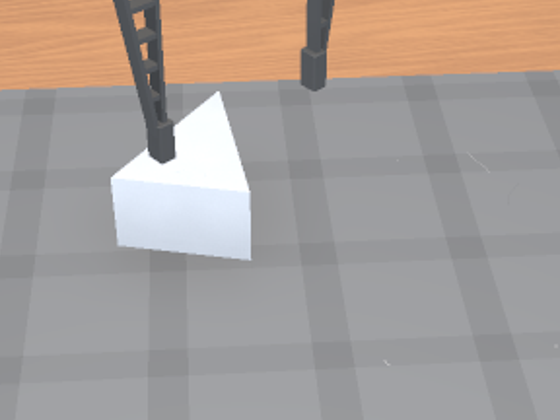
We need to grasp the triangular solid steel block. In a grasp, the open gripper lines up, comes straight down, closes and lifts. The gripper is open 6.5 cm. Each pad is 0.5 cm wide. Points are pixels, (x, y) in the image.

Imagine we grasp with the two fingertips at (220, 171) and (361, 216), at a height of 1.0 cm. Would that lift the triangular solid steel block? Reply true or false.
false
